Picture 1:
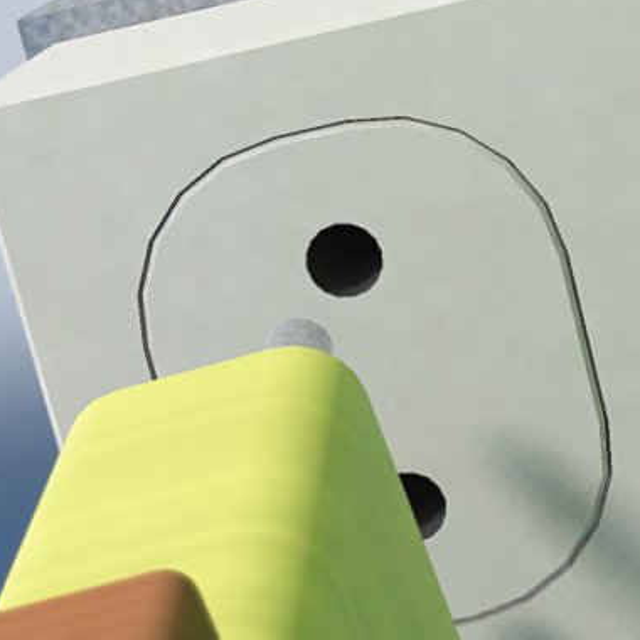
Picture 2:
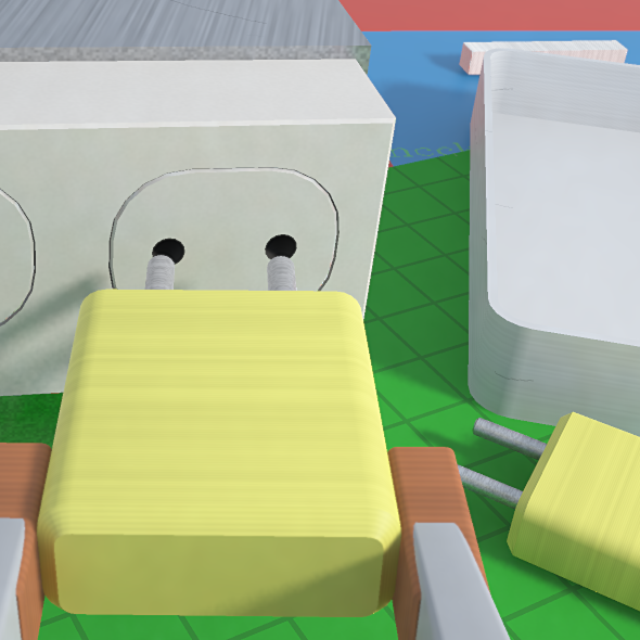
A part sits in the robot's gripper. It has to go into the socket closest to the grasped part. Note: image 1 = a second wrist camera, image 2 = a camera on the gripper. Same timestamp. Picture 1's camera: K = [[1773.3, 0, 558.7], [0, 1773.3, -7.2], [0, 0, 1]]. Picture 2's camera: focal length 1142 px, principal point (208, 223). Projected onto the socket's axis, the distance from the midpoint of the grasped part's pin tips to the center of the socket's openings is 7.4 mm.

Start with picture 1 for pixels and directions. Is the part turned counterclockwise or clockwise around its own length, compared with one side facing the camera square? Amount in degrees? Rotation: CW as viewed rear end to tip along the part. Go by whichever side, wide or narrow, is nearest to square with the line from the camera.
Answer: Counterclockwise, 26°
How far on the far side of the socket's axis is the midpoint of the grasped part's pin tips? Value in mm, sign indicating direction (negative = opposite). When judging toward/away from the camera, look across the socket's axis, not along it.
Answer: 2.8
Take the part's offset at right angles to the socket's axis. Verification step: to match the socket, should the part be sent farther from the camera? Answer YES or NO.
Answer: NO
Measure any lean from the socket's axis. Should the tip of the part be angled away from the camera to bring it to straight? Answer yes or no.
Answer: yes
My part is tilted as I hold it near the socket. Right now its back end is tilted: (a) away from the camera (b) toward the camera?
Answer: a
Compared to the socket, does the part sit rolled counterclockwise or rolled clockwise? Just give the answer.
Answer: Counterclockwise
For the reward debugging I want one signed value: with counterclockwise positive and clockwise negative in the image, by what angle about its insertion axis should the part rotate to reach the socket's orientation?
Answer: -3°
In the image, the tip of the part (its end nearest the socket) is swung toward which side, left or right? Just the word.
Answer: left
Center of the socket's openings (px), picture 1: (376, 385)
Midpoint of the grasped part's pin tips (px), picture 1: (346, 462)
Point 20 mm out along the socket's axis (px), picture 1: (344, 510)
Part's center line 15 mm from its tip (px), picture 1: (324, 608)
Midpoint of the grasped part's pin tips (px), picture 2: (220, 265)
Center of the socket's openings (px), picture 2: (225, 250)
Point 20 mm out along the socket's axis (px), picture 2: (248, 321)
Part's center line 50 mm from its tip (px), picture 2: (219, 483)
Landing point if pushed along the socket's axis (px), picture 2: (213, 241)
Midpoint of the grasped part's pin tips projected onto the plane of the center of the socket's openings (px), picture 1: (358, 419)
